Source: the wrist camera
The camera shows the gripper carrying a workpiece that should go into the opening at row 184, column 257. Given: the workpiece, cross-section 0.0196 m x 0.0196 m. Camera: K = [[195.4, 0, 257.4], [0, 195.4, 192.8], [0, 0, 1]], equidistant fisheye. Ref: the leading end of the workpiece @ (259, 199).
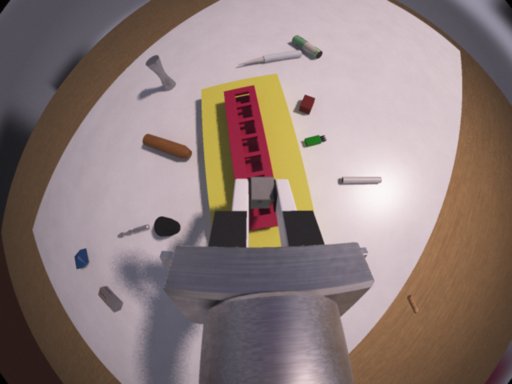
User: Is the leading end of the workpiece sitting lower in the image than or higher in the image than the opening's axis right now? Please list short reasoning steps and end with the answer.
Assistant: Tip at (259, 199), opening at (257, 184)
Gap along the axis ≈ 7.6 mm
Pushed straight in, it lands at (260, 200)
Its miss has a component of 16.3 px down in the image
Scale that way ≈ 0.88 px/mm
Offset = 16.3 / 0.88 = 18.5 mm
So: Lower
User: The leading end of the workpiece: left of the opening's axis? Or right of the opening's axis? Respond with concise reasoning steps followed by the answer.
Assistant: Tip at (259, 199), opening at (257, 184)
Gap along the axis ≈ 7.6 mm
Pushed straight in, it lands at (260, 200)
Its miss has a component of 2.8 px right
Scale that way ≈ 0.89 px/mm
Offset = 2.8 / 0.89 = 3.1 mm
So: Right
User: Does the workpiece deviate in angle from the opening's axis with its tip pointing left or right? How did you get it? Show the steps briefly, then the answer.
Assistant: Tip at (259, 199)
30 mm back along its center line: (261, 193)
If it were straight, that would be at (256, 194)
The difference has a component of 4.2 px right
At about 1.08 px/mm, that's 4.2 / 1.08 = 3.9 mm
Its rear end leans asin(3.9 / 30) = 7° that way, so its tip points left
So: Left
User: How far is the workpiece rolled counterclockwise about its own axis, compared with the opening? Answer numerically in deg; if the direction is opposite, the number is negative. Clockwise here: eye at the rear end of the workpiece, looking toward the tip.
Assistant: -9
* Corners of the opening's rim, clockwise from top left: (247, 177), (264, 174), (267, 191), (250, 194)
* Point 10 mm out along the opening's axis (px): (256, 182)
